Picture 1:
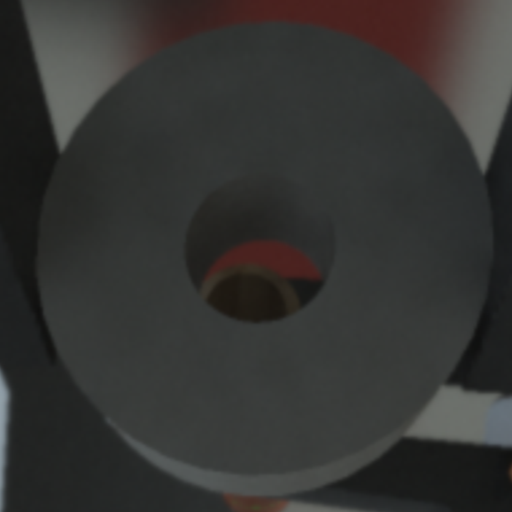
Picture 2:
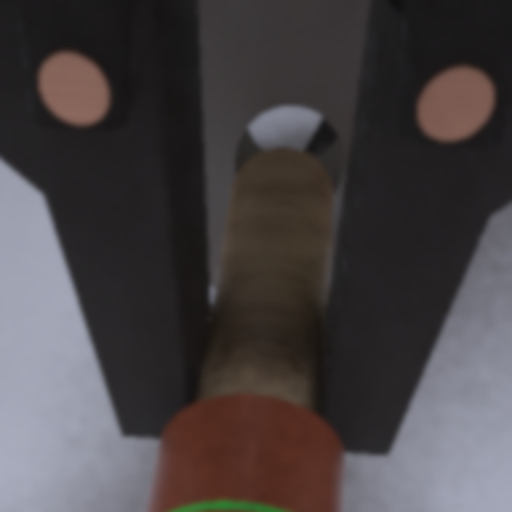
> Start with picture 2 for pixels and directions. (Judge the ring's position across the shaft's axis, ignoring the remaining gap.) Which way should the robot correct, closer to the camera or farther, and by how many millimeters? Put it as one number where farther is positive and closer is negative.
+2.2 mm
